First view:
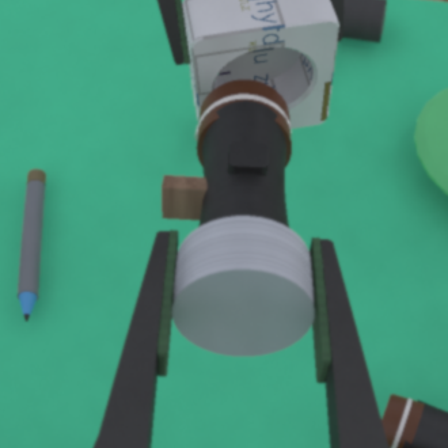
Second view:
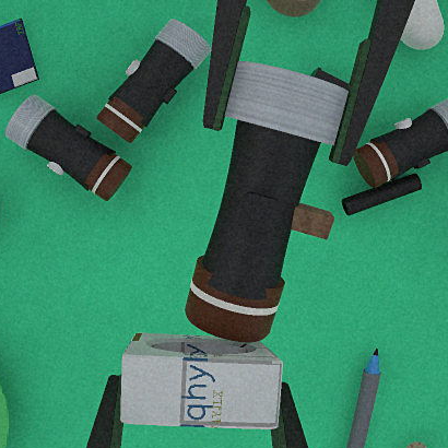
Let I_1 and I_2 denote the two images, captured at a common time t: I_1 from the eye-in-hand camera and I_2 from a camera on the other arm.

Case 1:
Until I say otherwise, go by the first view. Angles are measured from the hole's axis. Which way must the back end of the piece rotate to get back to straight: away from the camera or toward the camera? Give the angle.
Away from the camera, 18°
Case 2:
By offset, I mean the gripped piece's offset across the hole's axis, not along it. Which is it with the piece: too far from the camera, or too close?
Too far from the camera, 2.9 mm.
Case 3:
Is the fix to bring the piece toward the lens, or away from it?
Toward the lens, 2.9 mm.
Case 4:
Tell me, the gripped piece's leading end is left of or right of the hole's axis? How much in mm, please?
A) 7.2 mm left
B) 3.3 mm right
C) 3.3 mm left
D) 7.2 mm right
A
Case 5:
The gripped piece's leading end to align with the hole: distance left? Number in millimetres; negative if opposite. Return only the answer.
-7.2
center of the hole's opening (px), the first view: (265, 84)
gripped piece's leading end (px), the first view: (244, 114)
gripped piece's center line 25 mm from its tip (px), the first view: (244, 177)
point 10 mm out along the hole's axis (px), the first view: (273, 114)
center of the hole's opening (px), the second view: (201, 345)
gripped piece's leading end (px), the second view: (226, 323)
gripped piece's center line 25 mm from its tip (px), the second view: (251, 234)
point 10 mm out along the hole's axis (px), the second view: (203, 307)
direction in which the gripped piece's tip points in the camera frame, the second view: [-0.23, 0.90, 0.38]
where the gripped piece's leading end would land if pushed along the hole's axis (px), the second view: (225, 344)
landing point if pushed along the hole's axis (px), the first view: (240, 98)
